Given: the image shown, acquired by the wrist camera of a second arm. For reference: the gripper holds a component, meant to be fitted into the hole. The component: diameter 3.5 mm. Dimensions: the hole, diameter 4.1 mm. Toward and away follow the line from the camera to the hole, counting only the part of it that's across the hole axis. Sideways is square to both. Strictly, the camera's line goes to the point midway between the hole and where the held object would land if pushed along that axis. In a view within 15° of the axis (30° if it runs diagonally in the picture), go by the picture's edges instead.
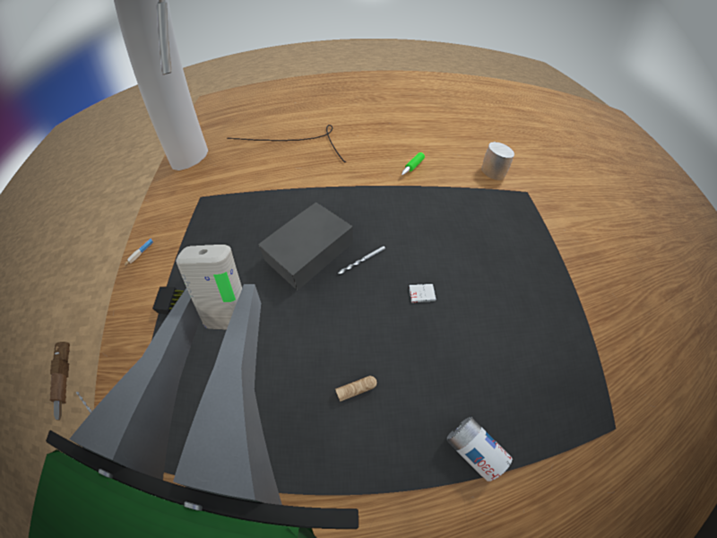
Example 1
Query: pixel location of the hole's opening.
(203, 251)
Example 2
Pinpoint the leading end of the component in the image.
(167, 73)
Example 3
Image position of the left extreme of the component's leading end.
(162, 75)
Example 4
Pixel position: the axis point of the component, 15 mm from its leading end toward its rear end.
(163, 31)
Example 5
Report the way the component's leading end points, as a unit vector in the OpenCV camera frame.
[-0.06, 0.73, 0.68]
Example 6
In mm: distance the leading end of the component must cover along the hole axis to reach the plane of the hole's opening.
68 mm
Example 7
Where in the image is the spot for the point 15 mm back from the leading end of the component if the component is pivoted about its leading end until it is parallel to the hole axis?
(163, 32)
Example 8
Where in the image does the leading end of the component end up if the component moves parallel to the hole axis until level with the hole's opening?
(204, 250)
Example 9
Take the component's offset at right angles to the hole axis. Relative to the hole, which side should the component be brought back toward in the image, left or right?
Left
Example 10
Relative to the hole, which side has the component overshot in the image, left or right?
Right
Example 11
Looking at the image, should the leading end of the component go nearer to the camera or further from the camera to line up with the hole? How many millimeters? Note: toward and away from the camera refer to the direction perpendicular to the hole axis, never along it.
1 mm nearer
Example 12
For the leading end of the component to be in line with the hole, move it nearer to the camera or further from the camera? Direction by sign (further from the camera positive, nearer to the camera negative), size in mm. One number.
-1
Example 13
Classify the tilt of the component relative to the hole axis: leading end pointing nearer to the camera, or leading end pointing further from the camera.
Further
